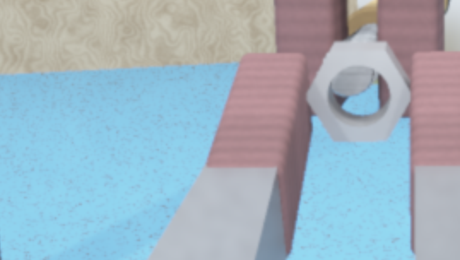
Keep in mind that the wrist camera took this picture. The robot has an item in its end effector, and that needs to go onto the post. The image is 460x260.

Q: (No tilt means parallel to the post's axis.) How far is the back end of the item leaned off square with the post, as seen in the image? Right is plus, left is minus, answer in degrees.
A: 6°
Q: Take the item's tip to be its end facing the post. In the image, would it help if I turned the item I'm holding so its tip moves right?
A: Yes
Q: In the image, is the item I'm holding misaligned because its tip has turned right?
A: No
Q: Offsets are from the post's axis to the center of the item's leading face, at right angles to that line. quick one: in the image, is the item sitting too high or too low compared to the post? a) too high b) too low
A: b
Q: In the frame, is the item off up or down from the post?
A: down
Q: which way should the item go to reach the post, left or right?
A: left
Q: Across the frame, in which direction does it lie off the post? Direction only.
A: right
